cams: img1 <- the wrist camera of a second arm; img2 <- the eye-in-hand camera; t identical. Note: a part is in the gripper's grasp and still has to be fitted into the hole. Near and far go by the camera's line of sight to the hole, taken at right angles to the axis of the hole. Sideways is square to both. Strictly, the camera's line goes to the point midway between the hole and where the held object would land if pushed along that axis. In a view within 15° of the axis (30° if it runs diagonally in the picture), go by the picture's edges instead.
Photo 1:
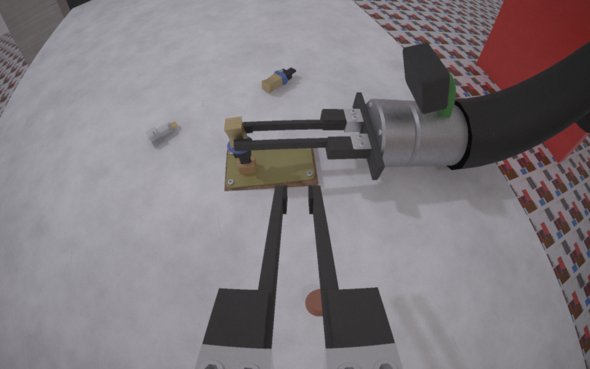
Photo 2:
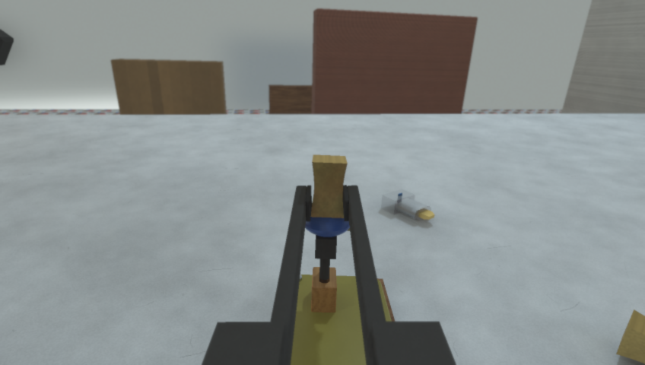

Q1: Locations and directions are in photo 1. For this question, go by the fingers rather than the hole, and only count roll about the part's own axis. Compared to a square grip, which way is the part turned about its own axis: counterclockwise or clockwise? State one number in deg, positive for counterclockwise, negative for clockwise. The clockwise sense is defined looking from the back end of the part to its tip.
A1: 0
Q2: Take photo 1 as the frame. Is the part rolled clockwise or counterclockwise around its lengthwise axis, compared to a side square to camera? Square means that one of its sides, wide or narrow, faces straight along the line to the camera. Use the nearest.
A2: clockwise
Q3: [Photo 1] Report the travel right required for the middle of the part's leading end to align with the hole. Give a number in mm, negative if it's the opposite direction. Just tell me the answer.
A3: 0.0
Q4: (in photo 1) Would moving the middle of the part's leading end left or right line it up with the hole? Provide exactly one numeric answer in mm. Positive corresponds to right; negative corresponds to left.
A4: 0.0
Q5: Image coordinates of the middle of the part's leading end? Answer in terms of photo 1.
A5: (245, 161)
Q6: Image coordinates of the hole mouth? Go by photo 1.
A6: (245, 161)
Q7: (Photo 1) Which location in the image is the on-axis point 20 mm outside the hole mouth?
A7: (241, 149)
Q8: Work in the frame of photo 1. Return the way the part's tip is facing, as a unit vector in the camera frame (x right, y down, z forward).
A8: [0.07, 0.53, 0.84]
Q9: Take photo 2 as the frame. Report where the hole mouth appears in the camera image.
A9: (324, 276)
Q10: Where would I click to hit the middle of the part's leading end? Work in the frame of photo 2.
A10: (324, 273)
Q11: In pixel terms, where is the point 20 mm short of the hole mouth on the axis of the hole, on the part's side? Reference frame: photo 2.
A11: (325, 237)
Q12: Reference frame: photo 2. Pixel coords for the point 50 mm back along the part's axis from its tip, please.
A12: (329, 169)
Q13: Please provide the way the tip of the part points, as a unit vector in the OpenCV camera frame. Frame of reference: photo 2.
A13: [-0.04, 0.96, 0.28]
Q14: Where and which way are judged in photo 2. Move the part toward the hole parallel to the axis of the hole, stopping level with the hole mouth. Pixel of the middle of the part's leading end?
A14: (324, 276)
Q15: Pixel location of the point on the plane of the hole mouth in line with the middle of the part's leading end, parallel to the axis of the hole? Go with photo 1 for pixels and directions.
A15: (246, 161)
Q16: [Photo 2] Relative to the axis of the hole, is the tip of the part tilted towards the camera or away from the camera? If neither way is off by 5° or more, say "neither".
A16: neither
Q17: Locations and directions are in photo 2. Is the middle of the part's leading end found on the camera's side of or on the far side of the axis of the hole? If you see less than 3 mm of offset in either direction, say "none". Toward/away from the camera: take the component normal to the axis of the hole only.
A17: none
